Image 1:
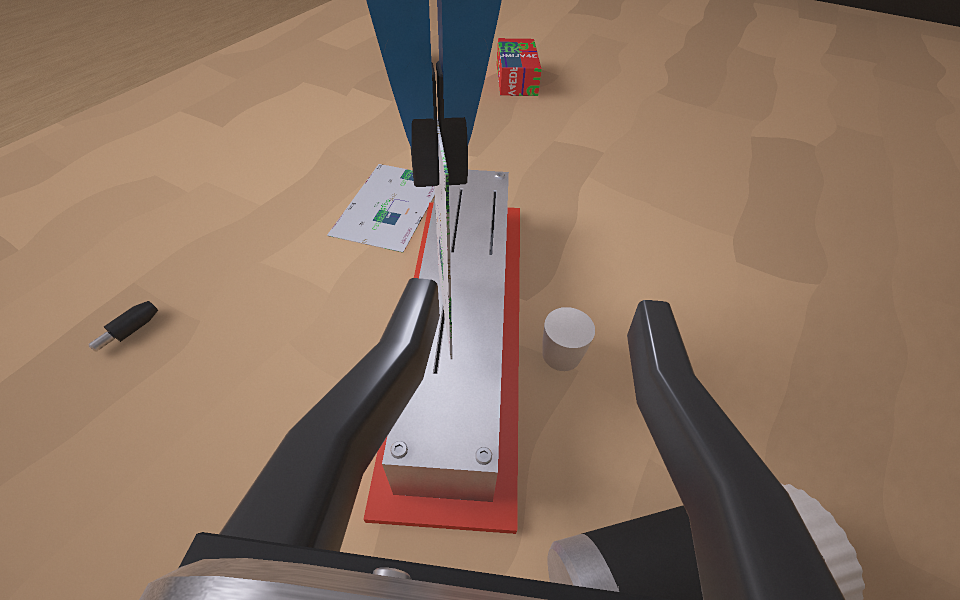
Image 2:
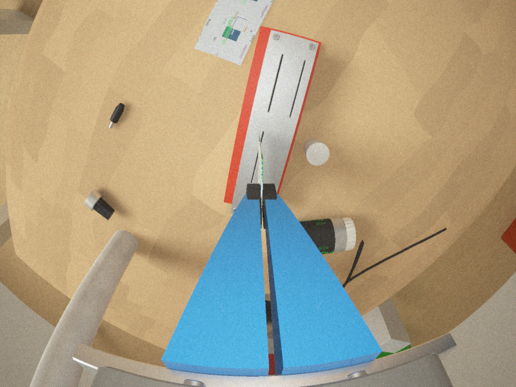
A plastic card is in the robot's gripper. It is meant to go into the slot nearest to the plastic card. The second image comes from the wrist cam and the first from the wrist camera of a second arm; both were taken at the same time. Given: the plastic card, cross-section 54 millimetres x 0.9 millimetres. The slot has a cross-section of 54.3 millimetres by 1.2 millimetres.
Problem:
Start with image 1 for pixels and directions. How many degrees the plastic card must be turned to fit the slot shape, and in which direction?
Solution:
12° clockwise

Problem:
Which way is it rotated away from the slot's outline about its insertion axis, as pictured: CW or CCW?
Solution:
CCW

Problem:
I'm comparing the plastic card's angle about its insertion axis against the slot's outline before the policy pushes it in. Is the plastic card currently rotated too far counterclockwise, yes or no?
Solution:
Yes.

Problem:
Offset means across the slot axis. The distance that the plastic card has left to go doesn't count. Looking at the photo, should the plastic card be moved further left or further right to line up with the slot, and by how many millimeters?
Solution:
Further left, 1 mm

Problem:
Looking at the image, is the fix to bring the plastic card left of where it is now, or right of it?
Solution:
The fix is to bring it left.

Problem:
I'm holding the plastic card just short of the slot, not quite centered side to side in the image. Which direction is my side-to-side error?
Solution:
Rightward.

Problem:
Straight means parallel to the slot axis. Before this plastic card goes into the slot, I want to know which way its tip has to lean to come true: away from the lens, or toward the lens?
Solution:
Away from the lens

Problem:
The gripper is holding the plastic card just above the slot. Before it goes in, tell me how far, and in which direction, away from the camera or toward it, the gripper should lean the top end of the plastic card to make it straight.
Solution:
4 degrees, toward the camera
